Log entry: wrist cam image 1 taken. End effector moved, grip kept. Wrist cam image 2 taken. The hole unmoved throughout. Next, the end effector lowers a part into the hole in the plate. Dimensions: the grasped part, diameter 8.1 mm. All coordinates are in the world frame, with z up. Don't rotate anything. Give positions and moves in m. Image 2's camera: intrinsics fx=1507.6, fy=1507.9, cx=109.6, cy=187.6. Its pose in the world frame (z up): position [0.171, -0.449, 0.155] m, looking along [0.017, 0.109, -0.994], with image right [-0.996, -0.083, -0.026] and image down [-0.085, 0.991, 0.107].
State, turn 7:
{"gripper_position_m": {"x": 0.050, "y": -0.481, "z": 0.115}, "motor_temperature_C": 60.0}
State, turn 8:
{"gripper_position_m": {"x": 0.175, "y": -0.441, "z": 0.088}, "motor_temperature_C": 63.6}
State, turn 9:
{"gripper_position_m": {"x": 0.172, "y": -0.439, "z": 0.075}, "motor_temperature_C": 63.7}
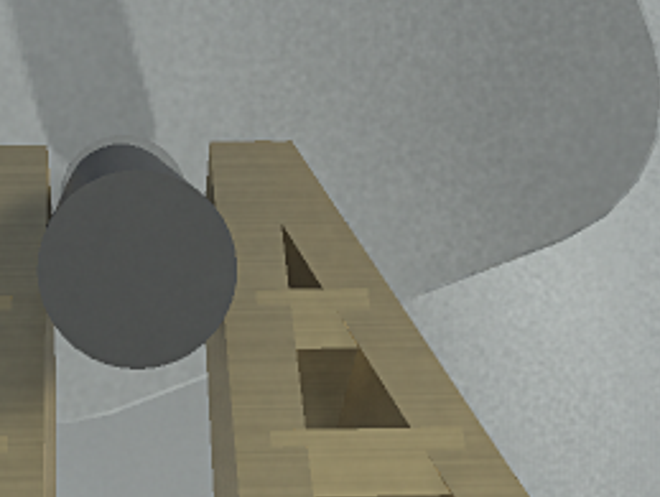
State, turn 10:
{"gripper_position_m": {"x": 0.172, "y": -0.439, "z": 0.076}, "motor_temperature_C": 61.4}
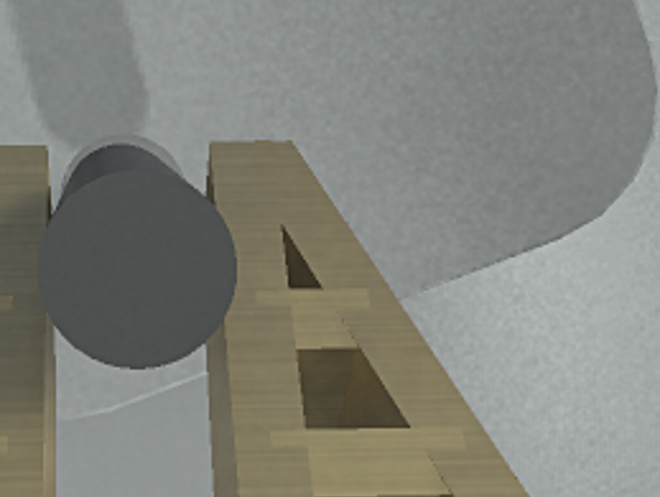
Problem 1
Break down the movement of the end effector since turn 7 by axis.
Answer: {"x": 0.122, "y": 0.042, "z": -0.039}

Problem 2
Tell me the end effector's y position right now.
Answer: -0.439 m

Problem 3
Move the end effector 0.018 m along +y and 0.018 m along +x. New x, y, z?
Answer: {"x": 0.190, "y": -0.421, "z": 0.076}
